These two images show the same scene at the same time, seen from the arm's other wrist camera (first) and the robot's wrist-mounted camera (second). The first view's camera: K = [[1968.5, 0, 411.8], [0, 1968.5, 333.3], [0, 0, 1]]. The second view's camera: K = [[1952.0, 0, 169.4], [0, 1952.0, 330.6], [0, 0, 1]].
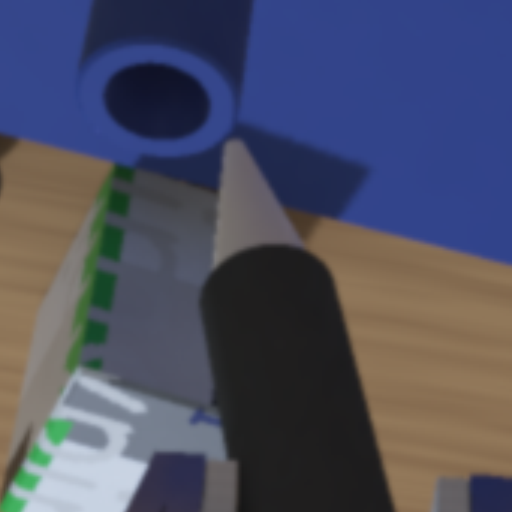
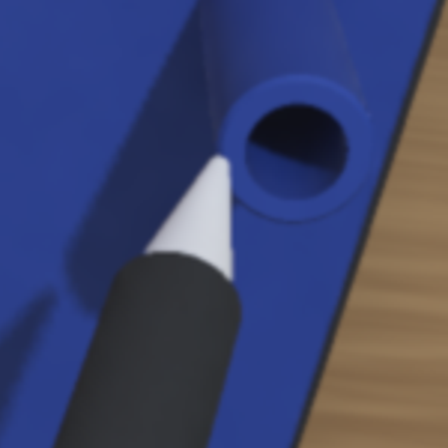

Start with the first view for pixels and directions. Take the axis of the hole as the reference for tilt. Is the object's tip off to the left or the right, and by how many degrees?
The left, 11°
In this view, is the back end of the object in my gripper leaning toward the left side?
No
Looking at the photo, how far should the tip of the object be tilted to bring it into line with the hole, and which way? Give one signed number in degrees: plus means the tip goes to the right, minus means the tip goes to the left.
11°
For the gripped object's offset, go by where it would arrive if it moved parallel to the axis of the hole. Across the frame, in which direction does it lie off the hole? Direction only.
right
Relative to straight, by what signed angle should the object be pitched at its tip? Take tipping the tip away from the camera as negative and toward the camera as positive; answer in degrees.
+12°
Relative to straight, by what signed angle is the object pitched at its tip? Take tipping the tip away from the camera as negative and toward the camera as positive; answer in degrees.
-12°
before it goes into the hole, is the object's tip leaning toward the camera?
no
